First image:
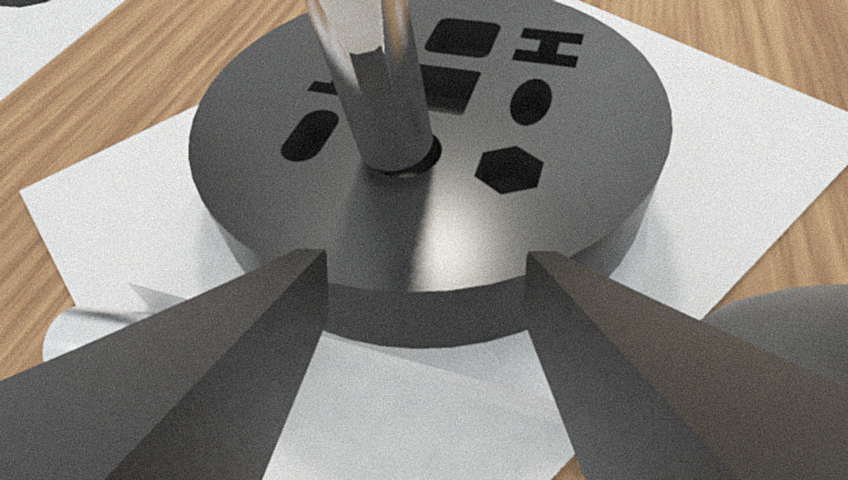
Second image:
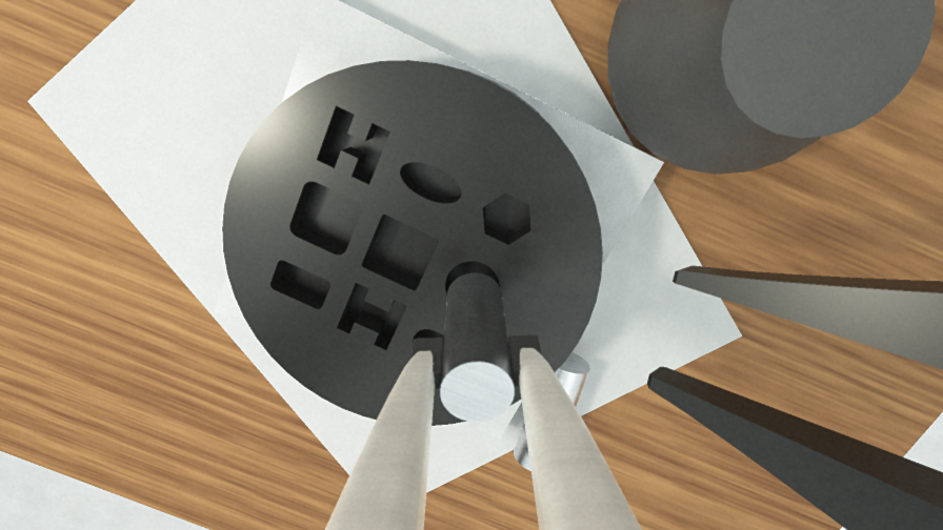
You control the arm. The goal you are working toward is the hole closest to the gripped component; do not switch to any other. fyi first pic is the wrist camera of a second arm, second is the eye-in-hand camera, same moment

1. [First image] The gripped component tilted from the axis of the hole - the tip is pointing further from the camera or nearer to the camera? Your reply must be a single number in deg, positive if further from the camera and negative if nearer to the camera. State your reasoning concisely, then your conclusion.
If it were straight, the gripped component would be seen about 50° from end-on
It's seen about 45° from end-on
Its tail end leans 50 - 45 = 5° nearer to the camera, so its tip points further from the camera
Final answer: 5
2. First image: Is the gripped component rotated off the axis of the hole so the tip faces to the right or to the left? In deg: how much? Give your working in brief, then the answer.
Tip at (395, 141)
10 mm back along its center line: (389, 119)
If it were straight, that would be at (392, 117)
The difference has a component of 3.0 px to the left
At about 3.22 px/mm, that's 3.0 / 3.22 = 0.9 mm
Its tail end leans asin(0.9 / 10) = 5° that way, so its tip points to the right
Final answer: Right, 5°
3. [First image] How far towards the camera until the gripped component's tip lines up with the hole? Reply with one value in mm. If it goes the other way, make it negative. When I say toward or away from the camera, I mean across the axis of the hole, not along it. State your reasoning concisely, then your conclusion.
The first image: tip at (395, 141), hole at (405, 151)
The second image: tip at (474, 297), hole at (472, 287)
Let g be the gap along the axis, d the offset away from the first image's camera, and s the offset to the right in the first image
s ≈ -2.8 mm
In the first image it looks 3.3 mm out along the axis: 0.75 g + 0.66 d + 0.01 s = 3.3
In the second image it looks 1.9 mm across the axis (right is positive): -0.98 d - 0.19 s = 1.9
Solving: g = 5.7 mm, d = -1.4 mm
Final answer: -1.4
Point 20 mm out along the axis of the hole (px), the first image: (399, 101)
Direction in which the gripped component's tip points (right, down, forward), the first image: [0.15, 0.54, 0.83]
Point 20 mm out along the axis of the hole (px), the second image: (468, 304)
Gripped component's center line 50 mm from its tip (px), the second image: (476, 362)
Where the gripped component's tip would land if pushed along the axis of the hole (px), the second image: (475, 292)
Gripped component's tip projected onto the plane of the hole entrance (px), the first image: (397, 154)
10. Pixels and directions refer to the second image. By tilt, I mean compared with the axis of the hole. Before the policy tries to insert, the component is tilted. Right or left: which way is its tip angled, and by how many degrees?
Left, 6 degrees
